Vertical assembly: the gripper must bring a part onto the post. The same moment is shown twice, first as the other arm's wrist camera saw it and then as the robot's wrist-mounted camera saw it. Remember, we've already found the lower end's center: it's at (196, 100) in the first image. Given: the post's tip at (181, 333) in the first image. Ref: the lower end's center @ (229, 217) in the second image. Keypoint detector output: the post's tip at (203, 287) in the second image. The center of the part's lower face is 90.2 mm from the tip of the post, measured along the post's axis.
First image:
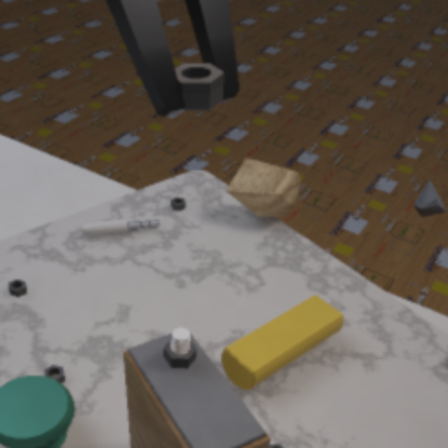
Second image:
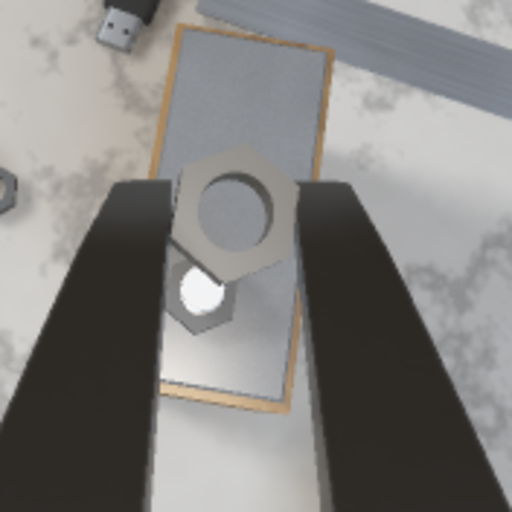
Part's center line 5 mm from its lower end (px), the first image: (196, 80)
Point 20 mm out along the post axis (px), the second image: (207, 277)
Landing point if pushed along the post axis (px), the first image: (181, 333)
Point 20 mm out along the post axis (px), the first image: (183, 297)
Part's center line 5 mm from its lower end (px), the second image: (234, 213)
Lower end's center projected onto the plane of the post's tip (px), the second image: (202, 287)
